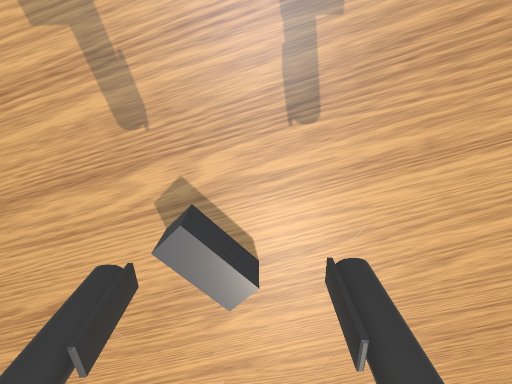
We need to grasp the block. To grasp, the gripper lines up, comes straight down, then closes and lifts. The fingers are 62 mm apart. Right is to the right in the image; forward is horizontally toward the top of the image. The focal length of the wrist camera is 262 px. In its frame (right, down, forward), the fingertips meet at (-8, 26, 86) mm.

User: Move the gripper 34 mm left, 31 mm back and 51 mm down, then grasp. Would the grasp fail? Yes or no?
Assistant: Yes

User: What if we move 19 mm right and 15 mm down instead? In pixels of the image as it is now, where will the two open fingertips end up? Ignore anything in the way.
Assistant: (202, 248) and (365, 243)
